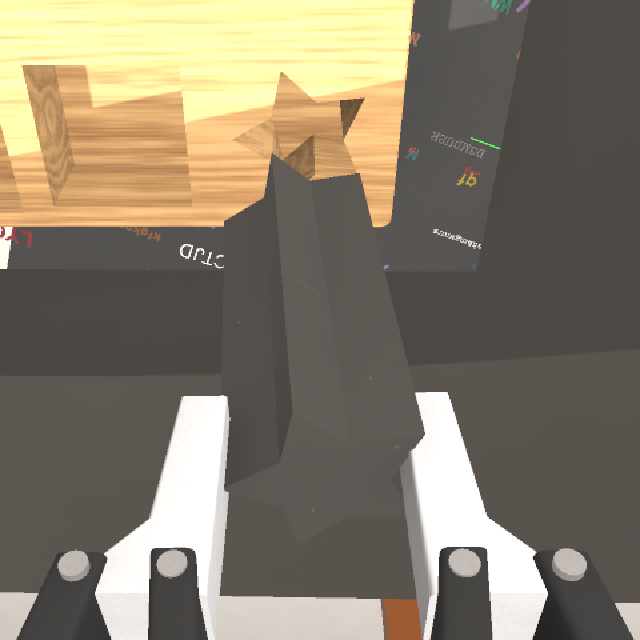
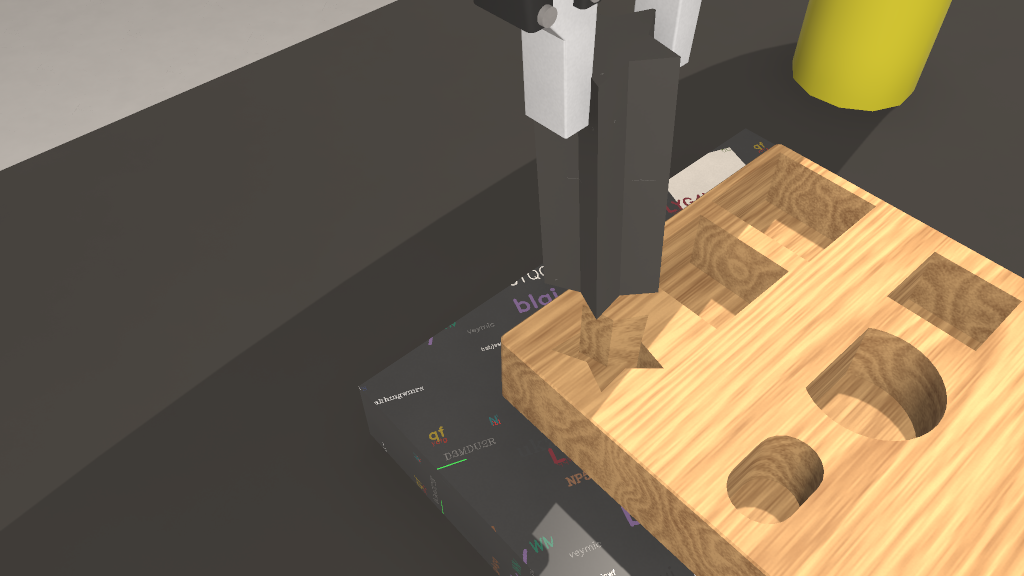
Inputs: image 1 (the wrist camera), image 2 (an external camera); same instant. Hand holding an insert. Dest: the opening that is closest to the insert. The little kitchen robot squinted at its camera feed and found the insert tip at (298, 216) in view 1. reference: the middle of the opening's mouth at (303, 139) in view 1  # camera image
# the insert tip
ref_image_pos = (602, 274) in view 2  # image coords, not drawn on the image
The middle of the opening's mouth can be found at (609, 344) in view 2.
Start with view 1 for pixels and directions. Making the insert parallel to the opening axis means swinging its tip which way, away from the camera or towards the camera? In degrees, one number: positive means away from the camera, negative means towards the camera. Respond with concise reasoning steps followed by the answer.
If it were straight, the insert would be seen about 30° from end-on
It's seen about 32° from end-on
Its tail end leans 32 - 30 = 2° away from the camera, so its tip points towards the camera
Answer: 2
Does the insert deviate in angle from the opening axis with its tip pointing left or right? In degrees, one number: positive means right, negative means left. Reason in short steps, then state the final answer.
Tip at (298, 216)
50 mm back along its center line: (312, 337)
If it were straight, that would be at (297, 331)
The difference has a component of 14.9 px right
At about 4.53 px/mm, that's 14.9 / 4.53 = 3.3 mm
Its tail end leans asin(3.3 / 50) = 4° that way, so its tip points left
Answer: -4
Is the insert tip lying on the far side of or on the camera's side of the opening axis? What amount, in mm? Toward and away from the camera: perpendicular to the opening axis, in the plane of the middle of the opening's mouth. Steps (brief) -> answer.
View 1: tip at (298, 216), opening at (303, 139)
View 2: tip at (602, 274), opening at (609, 344)
Let g be the gap along the axis, d the offset away from view 1's camera, and s the offset to the right in view 1
s ≈ -1.5 mm
In view 1 it looks 19.8 mm out along the axis: 0.41 g + 0.91 d + 0.01 s = 19.8
In view 2 it looks 23.5 mm out along the axis: 0.62 g + 0.47 d - 0.63 s = 23.5
Solving: g = 30.2 mm, d = 8.2 mm
Answer: far side, 8.2 mm
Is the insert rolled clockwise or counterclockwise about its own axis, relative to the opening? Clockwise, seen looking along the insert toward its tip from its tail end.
counterclockwise
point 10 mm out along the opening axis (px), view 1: (303, 155)
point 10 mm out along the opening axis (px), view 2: (611, 327)
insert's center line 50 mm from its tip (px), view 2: (604, 161)
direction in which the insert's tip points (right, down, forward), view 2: [0.07, 0.65, 0.75]
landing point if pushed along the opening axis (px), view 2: (596, 329)
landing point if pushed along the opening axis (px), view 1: (298, 165)
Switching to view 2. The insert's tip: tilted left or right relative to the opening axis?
right
